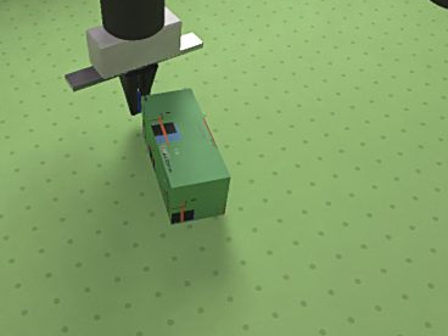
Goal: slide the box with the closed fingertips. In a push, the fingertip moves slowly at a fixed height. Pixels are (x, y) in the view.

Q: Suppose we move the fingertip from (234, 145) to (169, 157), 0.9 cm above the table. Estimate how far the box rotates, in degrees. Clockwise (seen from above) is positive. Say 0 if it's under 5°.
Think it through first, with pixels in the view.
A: In the view, it goes mostly left.
The center of mass is at (181, 153). Projected to the push's height, it's at (181, 165).
The push's line passes above the center of mass.
Pushing left, above the center of mass, turns it counterclockwise.
Answer: -37
